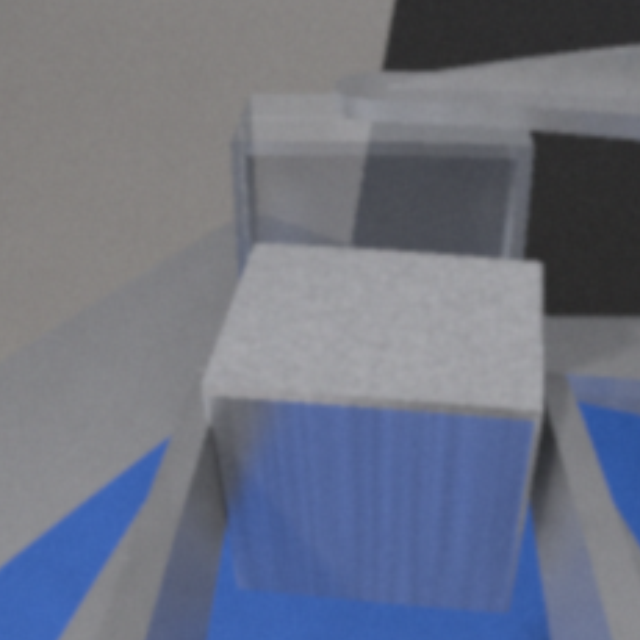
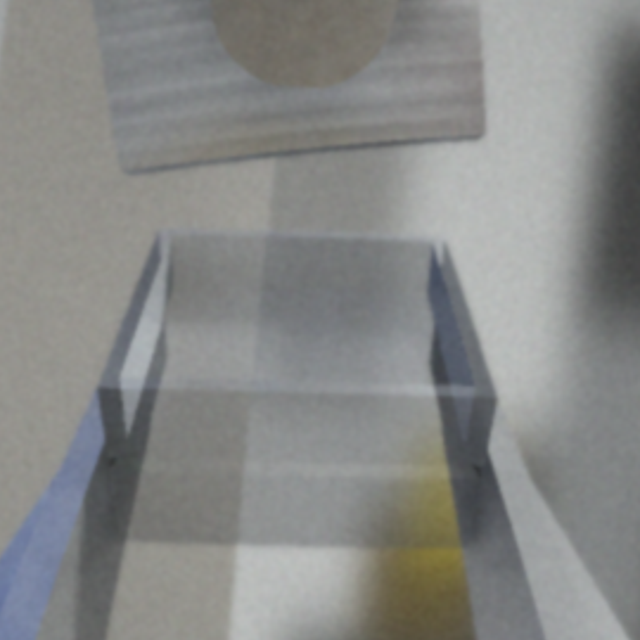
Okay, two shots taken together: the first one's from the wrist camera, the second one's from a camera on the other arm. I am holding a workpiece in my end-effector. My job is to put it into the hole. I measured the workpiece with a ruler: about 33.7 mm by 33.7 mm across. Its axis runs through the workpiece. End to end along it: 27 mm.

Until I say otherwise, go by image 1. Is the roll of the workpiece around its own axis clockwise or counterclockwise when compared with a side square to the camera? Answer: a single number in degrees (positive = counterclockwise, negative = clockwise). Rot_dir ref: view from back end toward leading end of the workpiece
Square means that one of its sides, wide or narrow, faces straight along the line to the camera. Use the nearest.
6.4
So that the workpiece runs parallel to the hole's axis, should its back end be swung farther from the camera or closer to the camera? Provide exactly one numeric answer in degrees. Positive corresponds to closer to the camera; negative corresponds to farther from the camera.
7.8
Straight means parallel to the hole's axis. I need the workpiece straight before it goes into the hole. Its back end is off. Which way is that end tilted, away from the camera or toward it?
Away from the camera.
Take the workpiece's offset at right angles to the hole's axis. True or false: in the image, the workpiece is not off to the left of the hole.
True
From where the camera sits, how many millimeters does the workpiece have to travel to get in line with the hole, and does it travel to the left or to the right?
2 mm, to the left
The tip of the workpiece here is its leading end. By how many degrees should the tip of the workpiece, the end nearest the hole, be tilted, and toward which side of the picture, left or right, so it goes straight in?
6.2° to the left
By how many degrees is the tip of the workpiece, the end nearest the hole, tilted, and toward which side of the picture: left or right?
6.2° to the right
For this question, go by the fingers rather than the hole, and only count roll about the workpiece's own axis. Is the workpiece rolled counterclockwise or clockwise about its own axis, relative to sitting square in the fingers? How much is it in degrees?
0.4° counterclockwise
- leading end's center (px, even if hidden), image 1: (395, 357)
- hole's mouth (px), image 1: (379, 274)
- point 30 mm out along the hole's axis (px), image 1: (377, 389)
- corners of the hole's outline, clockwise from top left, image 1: (245, 155), (517, 158), (497, 382), (259, 379)
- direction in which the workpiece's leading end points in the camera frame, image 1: [0.09, -0.72, 0.68]
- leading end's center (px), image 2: (304, 125)
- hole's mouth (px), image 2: (299, 297)
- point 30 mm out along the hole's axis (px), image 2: (307, 56)
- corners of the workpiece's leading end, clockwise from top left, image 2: (182, 119), (432, 94), (477, 140), (130, 176)
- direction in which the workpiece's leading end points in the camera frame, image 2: [0.10, 0.86, 0.51]
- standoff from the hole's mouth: 23 mm
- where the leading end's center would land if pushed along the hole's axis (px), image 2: (299, 305)
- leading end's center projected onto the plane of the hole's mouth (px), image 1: (394, 275)
